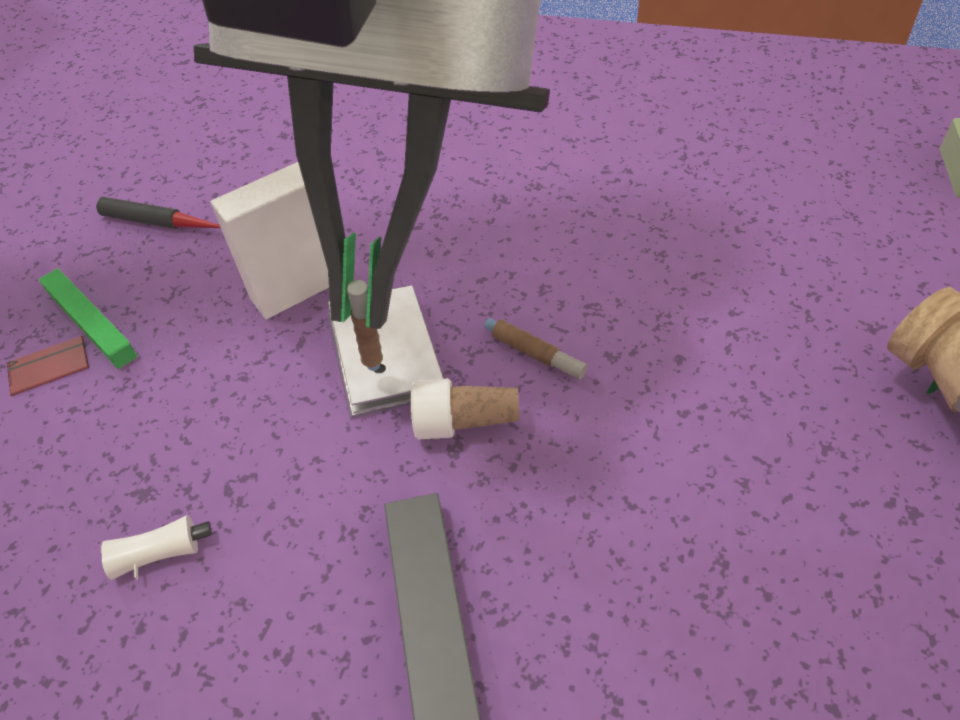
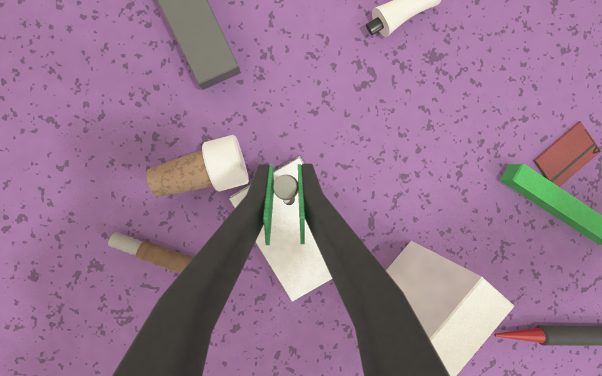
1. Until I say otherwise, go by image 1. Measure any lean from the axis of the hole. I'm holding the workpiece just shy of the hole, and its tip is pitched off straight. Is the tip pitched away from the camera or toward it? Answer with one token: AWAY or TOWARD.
AWAY
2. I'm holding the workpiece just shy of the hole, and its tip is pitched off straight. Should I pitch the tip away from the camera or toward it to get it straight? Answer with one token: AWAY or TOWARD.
TOWARD
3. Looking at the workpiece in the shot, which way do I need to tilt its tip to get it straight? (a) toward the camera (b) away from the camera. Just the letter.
a
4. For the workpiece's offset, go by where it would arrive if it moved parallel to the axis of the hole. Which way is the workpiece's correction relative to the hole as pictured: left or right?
Right
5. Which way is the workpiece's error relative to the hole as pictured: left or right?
Left
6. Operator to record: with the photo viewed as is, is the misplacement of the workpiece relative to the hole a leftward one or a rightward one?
Leftward
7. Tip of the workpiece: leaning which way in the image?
Right
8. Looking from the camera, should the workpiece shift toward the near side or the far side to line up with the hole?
Far side
